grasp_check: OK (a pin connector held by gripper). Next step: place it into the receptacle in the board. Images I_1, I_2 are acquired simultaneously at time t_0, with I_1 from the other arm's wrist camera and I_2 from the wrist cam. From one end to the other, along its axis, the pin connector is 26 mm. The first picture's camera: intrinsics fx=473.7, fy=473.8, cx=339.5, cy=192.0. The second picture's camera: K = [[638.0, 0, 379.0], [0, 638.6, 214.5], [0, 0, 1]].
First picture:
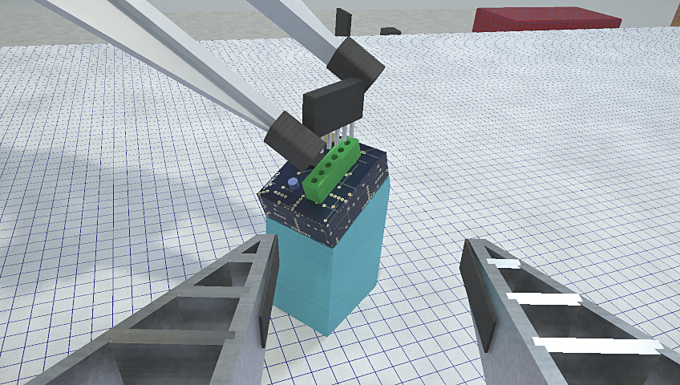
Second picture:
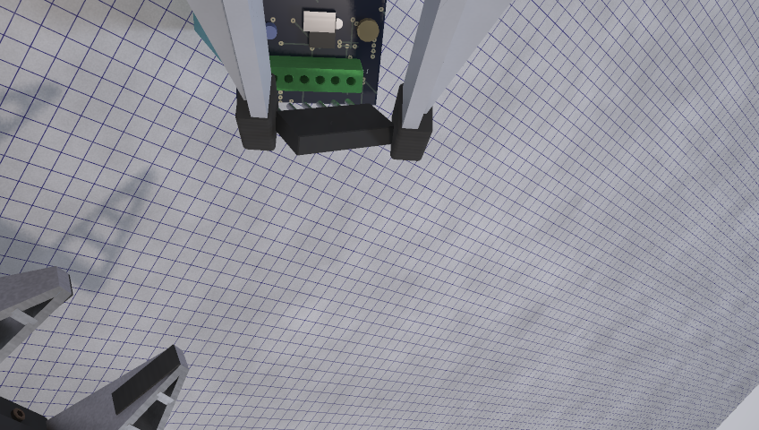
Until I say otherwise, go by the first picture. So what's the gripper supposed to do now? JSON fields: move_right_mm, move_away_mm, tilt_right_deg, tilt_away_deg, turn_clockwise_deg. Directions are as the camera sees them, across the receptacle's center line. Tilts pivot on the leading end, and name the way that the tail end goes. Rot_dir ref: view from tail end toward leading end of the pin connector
{"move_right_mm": -2.1, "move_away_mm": 2.8, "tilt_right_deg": -14, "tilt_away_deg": -16, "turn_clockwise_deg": -4}
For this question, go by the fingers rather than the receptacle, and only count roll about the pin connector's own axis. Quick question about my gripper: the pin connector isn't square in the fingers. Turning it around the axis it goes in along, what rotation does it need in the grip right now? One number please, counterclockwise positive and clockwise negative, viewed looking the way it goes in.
3°
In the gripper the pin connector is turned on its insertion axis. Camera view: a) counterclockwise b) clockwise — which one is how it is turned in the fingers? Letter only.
b
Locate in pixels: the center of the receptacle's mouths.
(331, 160)
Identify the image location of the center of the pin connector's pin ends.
(332, 146)
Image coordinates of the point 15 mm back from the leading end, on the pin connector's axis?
(334, 112)
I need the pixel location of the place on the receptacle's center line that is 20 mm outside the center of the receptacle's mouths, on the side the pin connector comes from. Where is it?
(323, 126)
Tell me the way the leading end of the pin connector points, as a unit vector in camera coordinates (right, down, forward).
[-0.05, 0.85, 0.52]
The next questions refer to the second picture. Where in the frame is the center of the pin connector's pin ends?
(311, 104)
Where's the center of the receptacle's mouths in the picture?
(312, 80)
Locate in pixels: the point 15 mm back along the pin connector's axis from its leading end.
(332, 124)
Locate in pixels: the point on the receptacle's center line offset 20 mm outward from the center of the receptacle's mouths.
(315, 107)
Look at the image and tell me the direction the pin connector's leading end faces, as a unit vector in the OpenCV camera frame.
[-0.48, -0.53, 0.70]
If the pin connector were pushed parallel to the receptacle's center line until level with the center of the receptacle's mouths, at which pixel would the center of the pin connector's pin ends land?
(310, 89)
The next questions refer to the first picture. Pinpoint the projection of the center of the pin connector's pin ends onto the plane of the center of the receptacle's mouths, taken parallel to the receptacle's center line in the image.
(336, 164)
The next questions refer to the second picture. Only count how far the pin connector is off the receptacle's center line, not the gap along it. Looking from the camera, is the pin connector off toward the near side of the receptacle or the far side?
Far side
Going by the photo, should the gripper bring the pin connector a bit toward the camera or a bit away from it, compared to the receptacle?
A bit toward the camera, 3.3 mm.
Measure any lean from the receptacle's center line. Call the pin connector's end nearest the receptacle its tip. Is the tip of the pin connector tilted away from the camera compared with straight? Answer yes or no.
no
